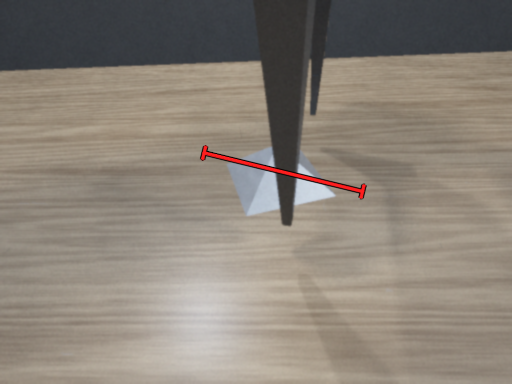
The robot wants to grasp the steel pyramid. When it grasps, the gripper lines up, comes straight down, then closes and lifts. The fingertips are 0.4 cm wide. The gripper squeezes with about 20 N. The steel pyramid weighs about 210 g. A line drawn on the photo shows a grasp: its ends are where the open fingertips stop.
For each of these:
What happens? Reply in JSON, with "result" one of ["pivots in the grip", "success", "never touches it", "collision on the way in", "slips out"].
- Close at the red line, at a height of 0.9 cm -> {"result": "slips out"}
